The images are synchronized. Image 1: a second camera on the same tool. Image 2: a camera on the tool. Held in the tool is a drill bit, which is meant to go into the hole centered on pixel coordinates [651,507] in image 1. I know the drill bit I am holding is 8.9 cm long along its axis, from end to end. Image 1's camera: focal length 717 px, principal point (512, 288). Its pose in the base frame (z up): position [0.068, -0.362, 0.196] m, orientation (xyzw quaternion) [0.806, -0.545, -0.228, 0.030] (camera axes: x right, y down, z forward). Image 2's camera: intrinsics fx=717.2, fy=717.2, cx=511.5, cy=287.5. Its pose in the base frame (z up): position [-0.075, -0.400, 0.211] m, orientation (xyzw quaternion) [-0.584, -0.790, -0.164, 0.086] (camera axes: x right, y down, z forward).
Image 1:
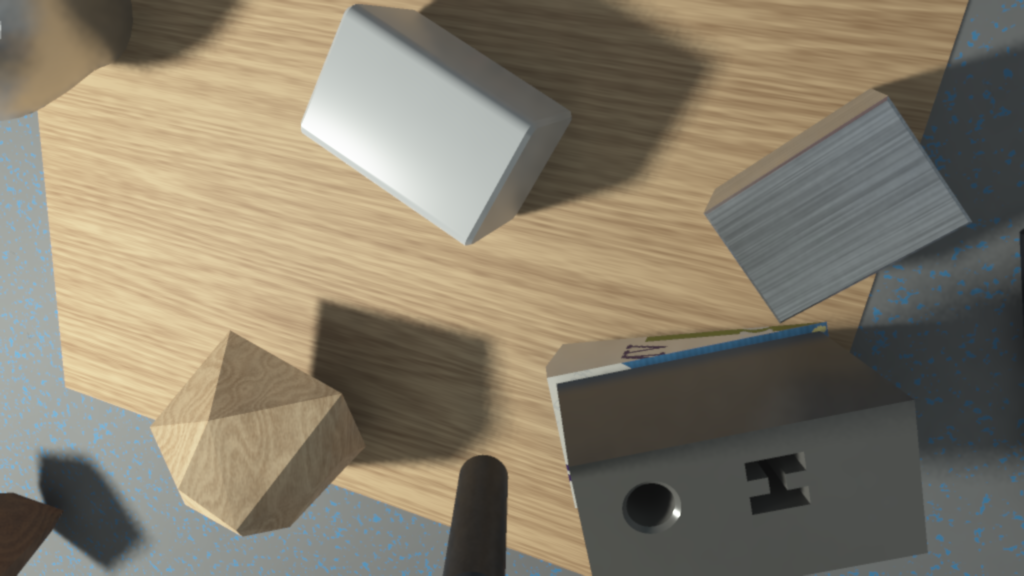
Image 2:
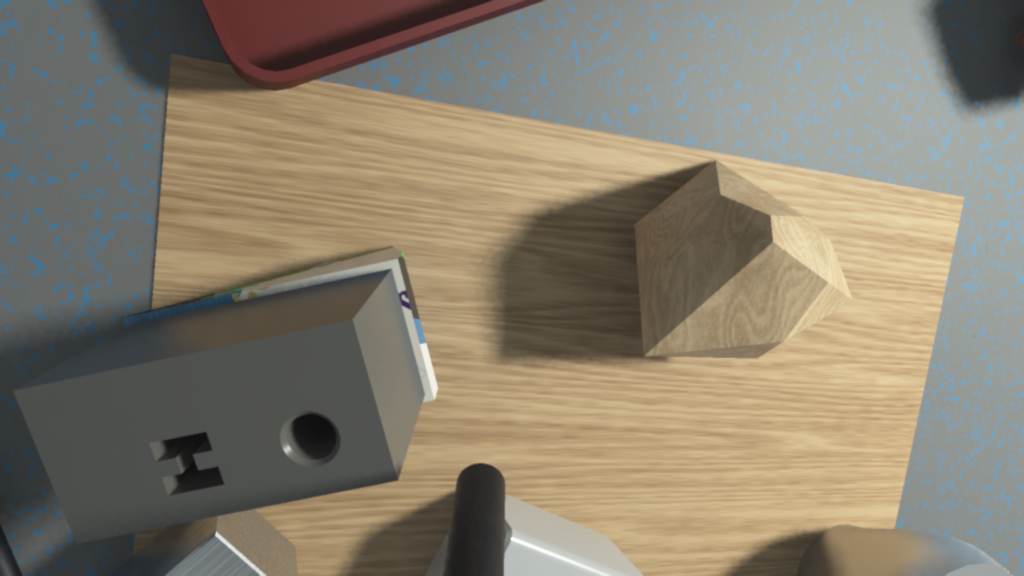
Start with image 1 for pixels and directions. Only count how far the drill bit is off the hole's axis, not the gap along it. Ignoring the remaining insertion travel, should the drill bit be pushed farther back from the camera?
Yes.
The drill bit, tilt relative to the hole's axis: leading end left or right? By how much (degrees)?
0°
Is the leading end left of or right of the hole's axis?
left
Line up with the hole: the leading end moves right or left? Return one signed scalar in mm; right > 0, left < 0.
33.8
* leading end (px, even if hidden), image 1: (483, 474)
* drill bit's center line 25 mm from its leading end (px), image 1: (477, 546)
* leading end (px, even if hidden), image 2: (481, 482)
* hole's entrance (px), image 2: (310, 439)
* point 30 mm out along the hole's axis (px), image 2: (260, 519)
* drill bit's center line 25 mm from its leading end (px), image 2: (475, 556)
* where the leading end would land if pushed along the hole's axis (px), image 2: (481, 477)
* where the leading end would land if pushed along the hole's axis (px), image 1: (484, 469)
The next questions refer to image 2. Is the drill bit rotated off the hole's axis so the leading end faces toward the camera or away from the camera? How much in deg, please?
0°
